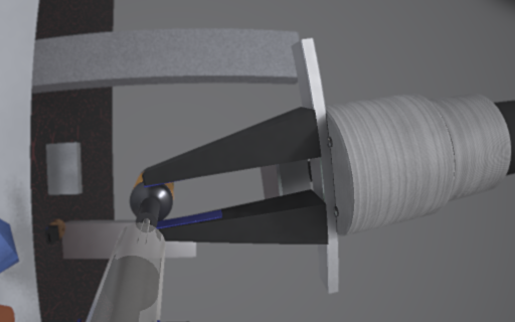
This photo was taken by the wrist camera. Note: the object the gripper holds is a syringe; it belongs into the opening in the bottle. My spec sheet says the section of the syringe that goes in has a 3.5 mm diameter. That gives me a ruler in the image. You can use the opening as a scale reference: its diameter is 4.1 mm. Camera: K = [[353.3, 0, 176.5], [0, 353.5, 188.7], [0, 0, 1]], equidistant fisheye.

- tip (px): (146, 221)
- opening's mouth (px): (146, 222)
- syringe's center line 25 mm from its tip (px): (140, 246)
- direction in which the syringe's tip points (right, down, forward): [0.00, -0.28, 0.96]
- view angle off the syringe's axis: 21.9°
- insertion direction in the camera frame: [0.00, -0.28, 0.96]
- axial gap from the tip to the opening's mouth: 4.0 mm
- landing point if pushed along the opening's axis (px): (147, 218)

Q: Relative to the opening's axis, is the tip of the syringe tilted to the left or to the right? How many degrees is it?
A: 0.1° left

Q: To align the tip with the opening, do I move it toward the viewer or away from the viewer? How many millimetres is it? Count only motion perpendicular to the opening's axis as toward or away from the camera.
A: 2.3 mm away

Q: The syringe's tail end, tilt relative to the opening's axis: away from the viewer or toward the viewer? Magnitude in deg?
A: 0.0°
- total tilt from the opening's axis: 0.1°
